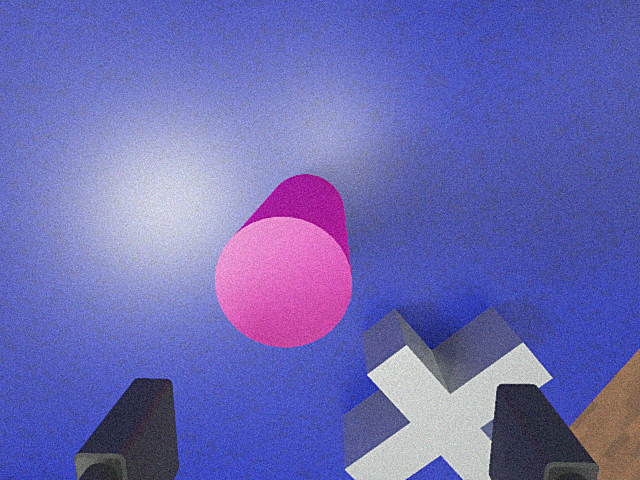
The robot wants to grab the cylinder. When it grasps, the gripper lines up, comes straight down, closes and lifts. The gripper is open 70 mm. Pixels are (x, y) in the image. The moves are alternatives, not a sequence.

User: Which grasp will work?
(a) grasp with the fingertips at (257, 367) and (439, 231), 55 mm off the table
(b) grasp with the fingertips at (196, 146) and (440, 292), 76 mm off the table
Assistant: (b)

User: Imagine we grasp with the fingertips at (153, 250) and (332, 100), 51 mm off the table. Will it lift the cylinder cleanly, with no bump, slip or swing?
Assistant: No.

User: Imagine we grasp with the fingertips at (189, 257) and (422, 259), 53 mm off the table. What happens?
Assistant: It's held firmly, and lifts cleanly.
